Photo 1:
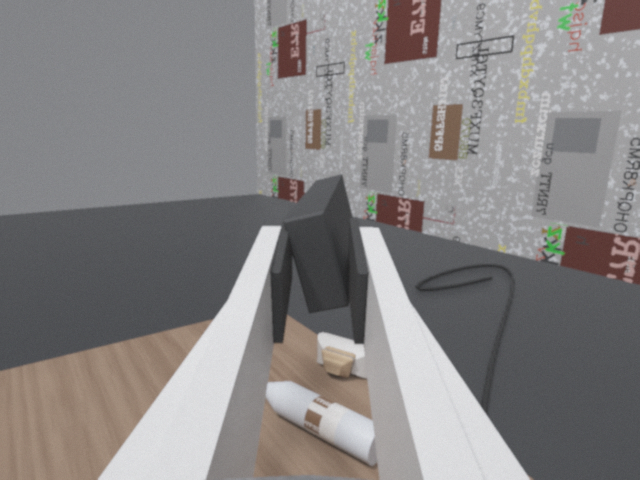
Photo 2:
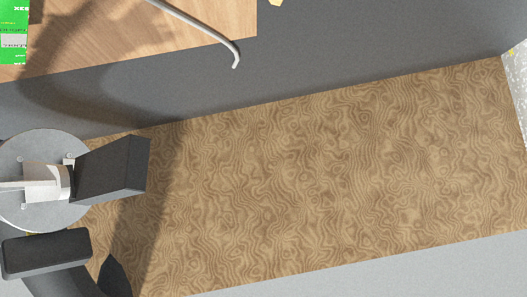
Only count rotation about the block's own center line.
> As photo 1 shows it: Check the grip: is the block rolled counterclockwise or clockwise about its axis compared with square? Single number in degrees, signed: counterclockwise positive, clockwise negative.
+15
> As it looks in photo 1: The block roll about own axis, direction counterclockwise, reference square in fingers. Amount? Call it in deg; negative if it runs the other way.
+15
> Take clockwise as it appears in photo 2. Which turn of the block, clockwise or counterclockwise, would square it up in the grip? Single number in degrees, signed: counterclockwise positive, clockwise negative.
+15
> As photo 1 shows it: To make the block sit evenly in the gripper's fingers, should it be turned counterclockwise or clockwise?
Clockwise
